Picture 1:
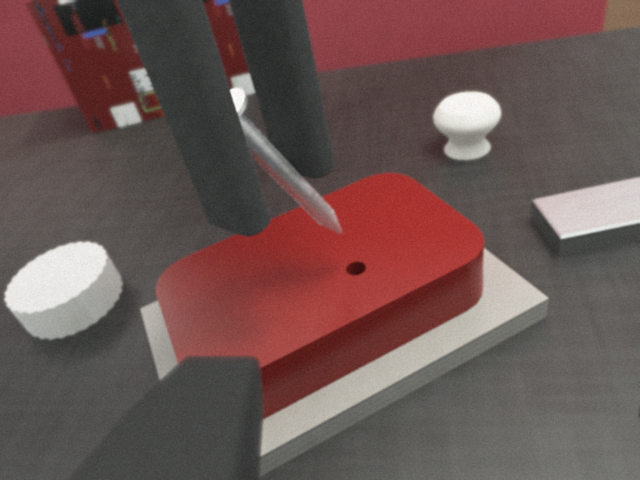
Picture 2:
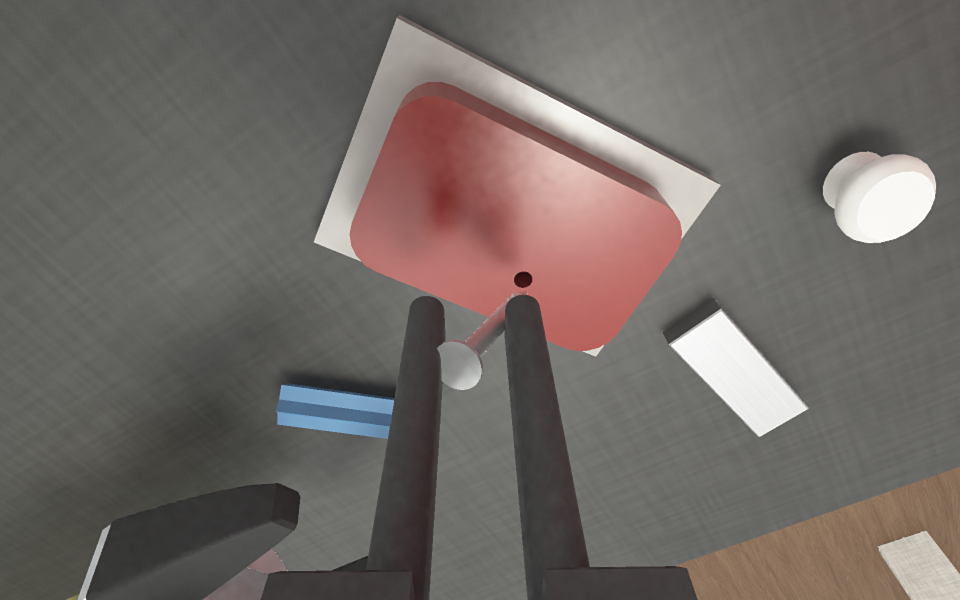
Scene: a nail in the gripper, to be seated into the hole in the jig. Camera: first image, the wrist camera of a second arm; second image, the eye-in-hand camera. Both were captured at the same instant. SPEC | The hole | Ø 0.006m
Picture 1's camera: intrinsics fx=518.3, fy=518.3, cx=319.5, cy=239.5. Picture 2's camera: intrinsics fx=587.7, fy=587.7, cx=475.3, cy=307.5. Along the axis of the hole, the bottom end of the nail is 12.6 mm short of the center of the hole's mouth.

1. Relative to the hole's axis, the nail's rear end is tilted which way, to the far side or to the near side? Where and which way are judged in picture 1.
near side

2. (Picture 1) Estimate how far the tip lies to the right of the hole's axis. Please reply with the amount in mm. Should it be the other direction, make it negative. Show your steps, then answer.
Tip at (341, 232), hole at (355, 268)
Gap along the axis ≈ 12.6 mm
Pushed straight in, it lands at (348, 265)
Its miss has a component of 7.1 px left
Scale that way ≈ 3.44 px/mm
Offset = 7.1 / 3.44 = 2.1 mm
Answer: -2.1

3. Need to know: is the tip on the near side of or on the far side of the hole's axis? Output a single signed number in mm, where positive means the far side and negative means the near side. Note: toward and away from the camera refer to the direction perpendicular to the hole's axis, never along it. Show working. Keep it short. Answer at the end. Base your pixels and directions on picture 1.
Picture 1: tip at (341, 232), hole at (355, 268)
Picture 2: tip at (526, 292), hole at (523, 279)
Let g be the gap along the axis, d the offset away from picture 1's camera, and s the offset to the right in picture 1
s ≈ -2.1 mm
In picture 1 it looks 10.6 mm out along the axis: 0.74 g + 0.67 d + 0.01 s = 10.6
In picture 2 it looks 3.8 mm out along the axis: 0.49 g - 0.48 d + 0.73 s = 3.8
Solving: g = 12.7 mm, d = 1.8 mm
Answer: 1.8

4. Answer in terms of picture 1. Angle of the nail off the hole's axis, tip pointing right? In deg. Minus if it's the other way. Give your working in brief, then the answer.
Tip at (341, 232)
30 mm back along its center line: (278, 167)
If it were straight, that would be at (320, 136)
The difference has a component of 47.4 px left
At about 4.15 px/mm, that's 47.4 / 4.15 = 11.4 mm
Its rear end leans asin(11.4 / 30) = 22° that way, so its tip points right
Answer: 22
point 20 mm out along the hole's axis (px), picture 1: (344, 213)
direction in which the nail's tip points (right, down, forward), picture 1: [0.53, 0.51, 0.68]
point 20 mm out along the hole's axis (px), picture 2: (528, 313)
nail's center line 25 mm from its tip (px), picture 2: (496, 323)
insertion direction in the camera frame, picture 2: [-0.01, -0.53, 0.85]
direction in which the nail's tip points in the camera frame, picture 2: [0.38, -0.35, 0.86]
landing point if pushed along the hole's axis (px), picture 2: (523, 271)
